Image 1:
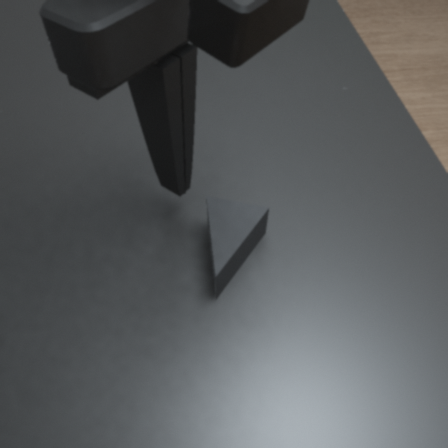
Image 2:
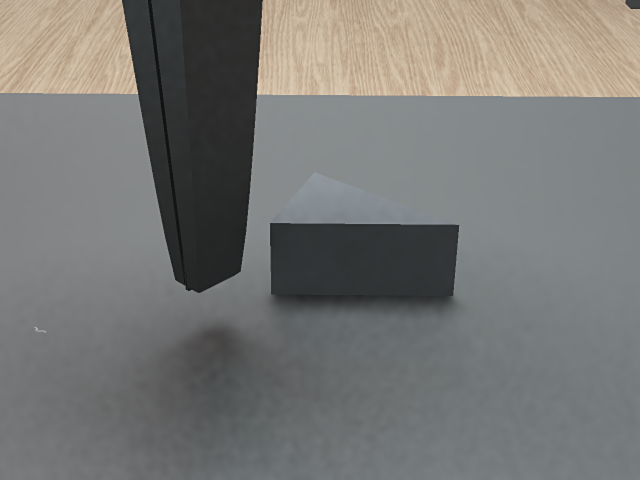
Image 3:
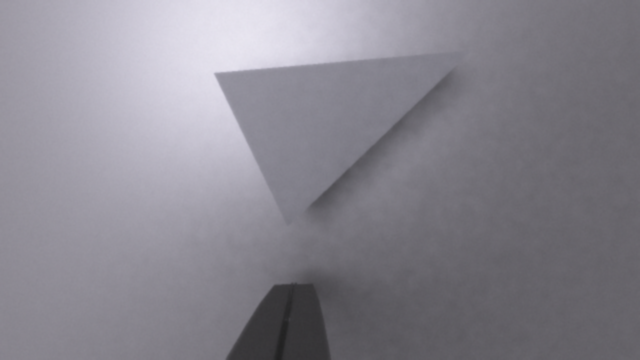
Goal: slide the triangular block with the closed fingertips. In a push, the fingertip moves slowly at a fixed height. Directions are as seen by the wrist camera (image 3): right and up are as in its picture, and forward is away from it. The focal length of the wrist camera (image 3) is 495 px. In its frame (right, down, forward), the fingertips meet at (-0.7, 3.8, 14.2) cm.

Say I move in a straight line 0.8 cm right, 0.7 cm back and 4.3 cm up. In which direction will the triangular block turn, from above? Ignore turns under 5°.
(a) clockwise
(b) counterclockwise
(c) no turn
a

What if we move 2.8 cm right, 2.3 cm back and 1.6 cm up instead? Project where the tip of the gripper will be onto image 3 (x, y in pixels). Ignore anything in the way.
(408, 272)

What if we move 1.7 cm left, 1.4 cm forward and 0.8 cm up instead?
(241, 275)

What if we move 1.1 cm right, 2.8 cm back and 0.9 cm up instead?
(336, 307)
